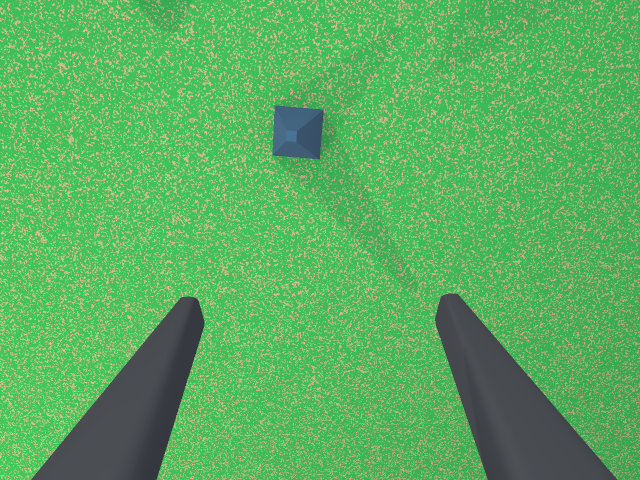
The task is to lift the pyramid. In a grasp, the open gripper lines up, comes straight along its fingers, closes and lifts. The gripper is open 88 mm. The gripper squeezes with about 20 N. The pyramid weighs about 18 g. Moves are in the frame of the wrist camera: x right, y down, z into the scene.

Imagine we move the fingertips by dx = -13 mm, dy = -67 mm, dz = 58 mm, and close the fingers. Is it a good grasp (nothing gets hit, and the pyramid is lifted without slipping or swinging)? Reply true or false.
false

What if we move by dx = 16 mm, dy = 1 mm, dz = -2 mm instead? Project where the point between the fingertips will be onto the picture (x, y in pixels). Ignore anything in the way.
(362, 312)

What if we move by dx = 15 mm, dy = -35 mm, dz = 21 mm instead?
(355, 219)
